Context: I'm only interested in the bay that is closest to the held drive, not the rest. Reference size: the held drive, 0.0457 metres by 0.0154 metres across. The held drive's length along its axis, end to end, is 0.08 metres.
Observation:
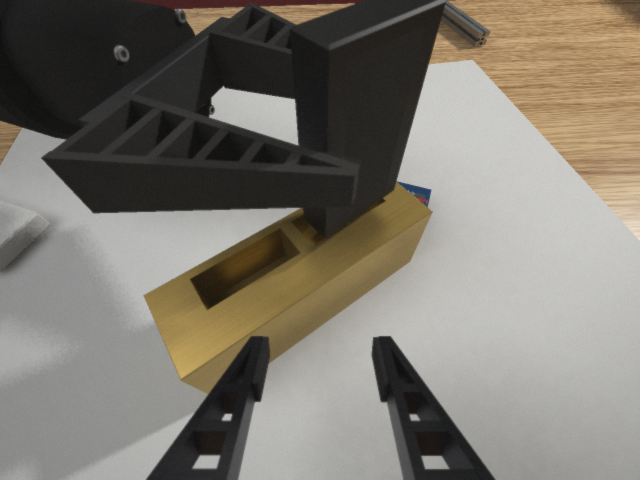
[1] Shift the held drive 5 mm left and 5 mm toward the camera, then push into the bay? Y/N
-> No. That move goes the wrong way. Roll the held drive 5° clockwise, as seen from its upper end. Move the held drive 5 mm left and 5 mm away from the camera. Then guide it straight in.

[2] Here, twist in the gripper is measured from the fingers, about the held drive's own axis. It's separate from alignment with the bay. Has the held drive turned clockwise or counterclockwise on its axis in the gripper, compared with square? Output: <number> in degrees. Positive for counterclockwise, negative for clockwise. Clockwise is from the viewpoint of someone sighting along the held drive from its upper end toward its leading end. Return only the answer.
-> -28

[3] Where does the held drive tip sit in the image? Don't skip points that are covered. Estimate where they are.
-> [350, 205]

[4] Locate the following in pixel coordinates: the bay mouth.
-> [339, 211]

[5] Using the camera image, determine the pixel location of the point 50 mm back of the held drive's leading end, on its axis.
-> [361, 111]

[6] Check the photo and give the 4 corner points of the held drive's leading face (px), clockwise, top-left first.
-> [306, 219], [371, 176], [391, 191], [325, 238]

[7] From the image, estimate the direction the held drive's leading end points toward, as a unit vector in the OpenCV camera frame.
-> [0.00, 0.57, 0.82]

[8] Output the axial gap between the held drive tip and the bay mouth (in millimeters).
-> 12 mm

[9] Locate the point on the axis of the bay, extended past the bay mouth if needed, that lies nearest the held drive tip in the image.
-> [340, 195]

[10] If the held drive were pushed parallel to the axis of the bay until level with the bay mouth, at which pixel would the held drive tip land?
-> [348, 220]

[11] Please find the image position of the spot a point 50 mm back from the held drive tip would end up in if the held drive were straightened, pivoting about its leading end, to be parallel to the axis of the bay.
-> [360, 112]
